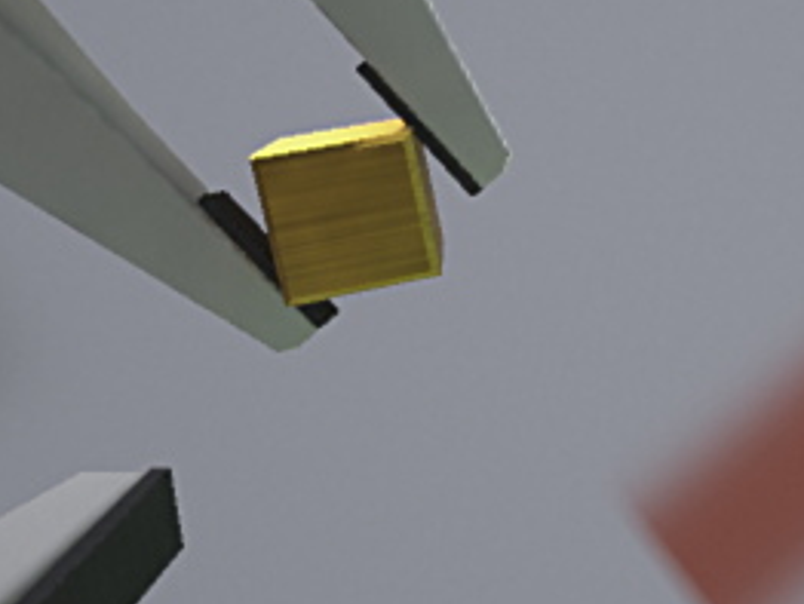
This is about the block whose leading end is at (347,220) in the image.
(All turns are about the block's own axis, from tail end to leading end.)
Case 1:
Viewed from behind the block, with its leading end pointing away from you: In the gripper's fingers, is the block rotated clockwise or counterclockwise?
Counterclockwise
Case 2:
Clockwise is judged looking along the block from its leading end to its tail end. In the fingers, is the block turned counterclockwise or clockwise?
Clockwise
